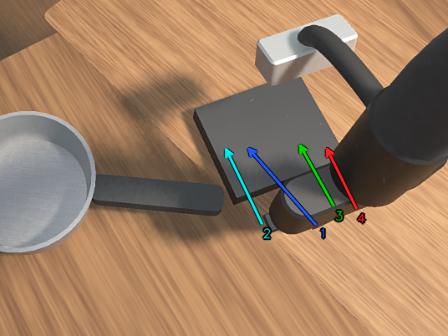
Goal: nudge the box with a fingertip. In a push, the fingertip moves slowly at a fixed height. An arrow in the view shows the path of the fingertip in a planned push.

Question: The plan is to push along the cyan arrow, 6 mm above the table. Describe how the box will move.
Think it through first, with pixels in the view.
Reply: The push goes from (261, 223) to (226, 149).
In the view, it goes mostly up.
The center of mass is at (266, 136).
The push's line passes left of the center of mass.
Pushing up, left of the center of mass, turns it clockwise.
Answer: It slides, and turns clockwise by about 30° (seen from above).
